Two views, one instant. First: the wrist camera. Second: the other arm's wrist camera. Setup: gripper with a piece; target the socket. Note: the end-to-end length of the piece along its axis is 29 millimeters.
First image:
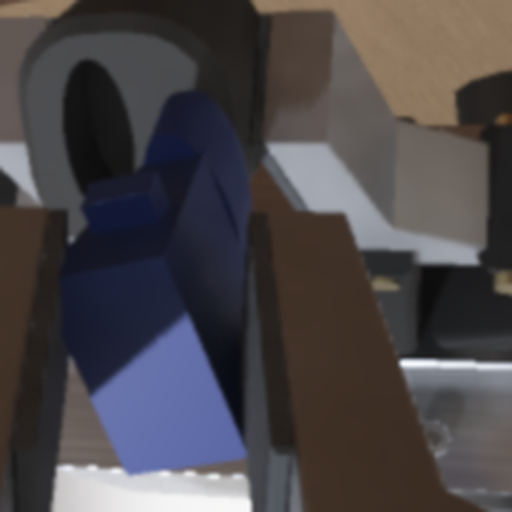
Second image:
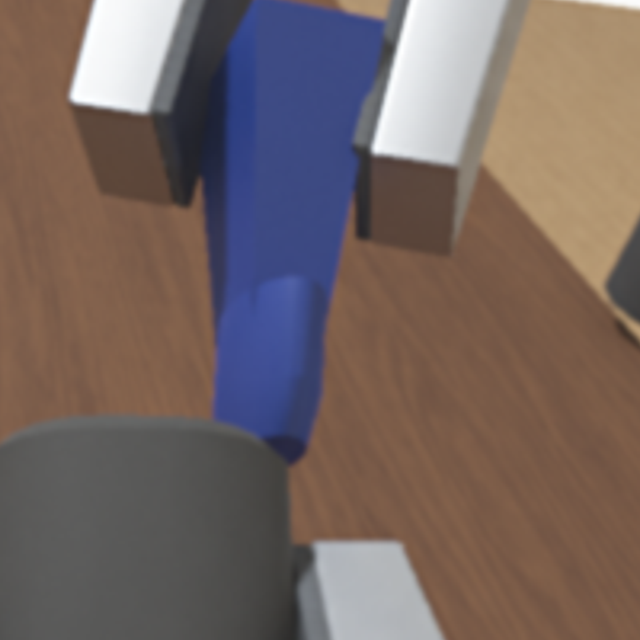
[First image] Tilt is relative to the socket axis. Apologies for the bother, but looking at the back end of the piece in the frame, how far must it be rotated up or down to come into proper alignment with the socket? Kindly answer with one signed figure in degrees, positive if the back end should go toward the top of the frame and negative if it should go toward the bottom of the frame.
+7°
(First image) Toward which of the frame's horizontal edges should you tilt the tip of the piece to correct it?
Toward the bottom edge
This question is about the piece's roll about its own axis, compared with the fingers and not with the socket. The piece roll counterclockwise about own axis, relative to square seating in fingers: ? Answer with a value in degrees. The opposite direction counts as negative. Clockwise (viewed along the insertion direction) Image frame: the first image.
21
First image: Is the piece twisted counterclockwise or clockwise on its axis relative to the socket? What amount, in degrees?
Counterclockwise, 12 deg
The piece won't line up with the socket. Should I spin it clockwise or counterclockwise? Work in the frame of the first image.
Spin it 12° clockwise.
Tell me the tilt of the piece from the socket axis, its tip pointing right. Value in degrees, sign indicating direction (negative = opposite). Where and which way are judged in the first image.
-5
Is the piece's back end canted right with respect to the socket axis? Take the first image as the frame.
Yes
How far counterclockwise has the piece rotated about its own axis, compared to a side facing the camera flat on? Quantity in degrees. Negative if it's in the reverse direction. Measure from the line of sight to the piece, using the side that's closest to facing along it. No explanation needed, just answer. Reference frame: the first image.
34
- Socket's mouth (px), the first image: (98, 141)
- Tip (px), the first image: (213, 148)
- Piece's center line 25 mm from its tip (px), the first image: (155, 336)
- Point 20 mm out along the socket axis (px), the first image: (13, 247)
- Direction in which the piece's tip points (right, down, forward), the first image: [0.13, -0.48, 0.87]
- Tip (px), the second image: (262, 457)
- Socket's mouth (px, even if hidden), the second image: (98, 479)
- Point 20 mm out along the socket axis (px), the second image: (103, 212)
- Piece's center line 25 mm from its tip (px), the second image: (282, 114)
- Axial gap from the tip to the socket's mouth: 2 mm
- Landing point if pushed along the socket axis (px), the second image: (263, 479)
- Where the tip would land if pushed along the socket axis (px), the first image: (217, 141)
